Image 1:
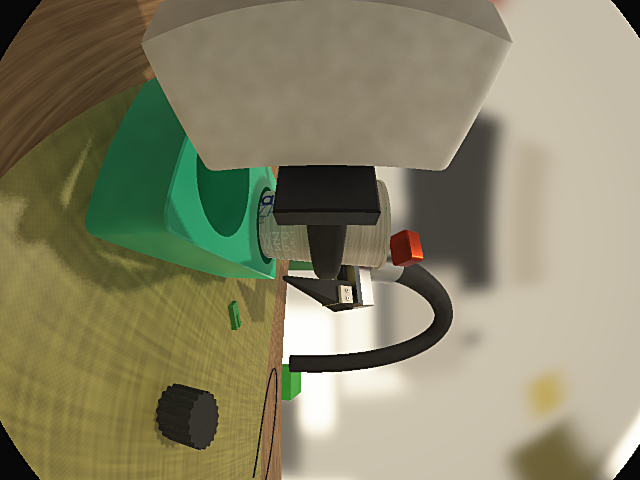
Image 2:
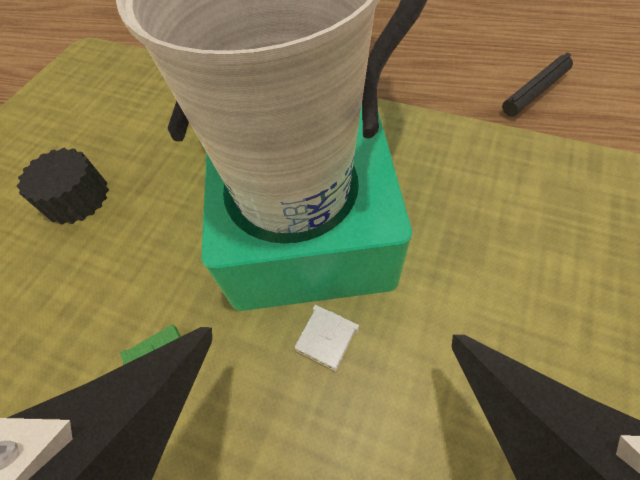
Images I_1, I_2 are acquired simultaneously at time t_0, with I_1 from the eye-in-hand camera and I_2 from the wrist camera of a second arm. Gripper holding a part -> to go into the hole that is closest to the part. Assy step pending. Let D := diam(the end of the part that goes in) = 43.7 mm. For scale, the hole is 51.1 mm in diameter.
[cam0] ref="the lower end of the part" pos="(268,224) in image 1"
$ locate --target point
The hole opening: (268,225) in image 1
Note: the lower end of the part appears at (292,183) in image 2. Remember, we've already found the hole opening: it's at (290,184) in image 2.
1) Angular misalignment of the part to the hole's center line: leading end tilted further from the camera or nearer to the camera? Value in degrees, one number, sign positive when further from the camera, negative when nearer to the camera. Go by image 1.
0.0
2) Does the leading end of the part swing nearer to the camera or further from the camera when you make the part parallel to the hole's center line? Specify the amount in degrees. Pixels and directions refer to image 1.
0.0 degrees
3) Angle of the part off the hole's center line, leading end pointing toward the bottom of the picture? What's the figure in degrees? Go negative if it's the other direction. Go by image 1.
-0.1
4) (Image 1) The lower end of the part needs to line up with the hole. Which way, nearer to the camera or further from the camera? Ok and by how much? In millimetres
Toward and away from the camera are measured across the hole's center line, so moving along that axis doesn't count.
0 mm
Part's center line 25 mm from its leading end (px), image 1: (305,224)
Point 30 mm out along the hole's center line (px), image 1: (313,225)
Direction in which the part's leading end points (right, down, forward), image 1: [-1.00, 0.00, 0.00]
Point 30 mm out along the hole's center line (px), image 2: (278,123)
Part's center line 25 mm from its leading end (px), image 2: (282,134)
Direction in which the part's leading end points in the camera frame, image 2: [0.06, 0.51, 0.86]
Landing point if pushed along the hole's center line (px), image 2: (292,184)
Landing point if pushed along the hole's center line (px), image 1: (267,224)
